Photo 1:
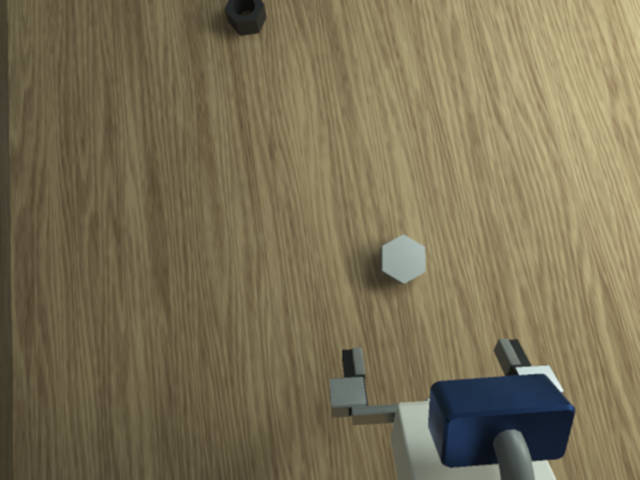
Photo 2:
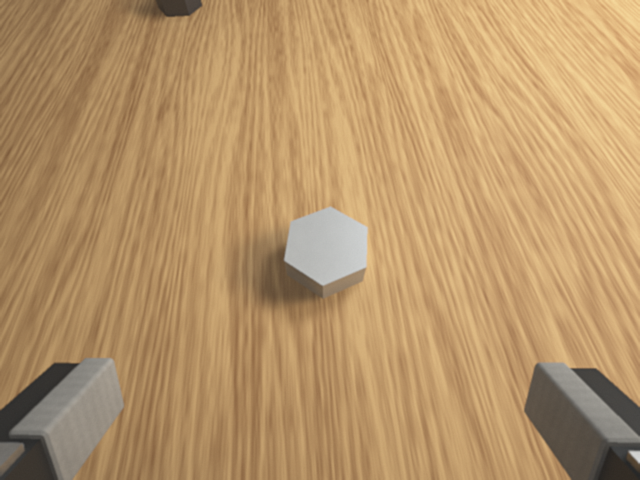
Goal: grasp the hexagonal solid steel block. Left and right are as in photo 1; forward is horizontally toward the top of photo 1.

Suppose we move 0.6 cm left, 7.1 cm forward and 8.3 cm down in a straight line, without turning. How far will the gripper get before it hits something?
About 9.5 cm
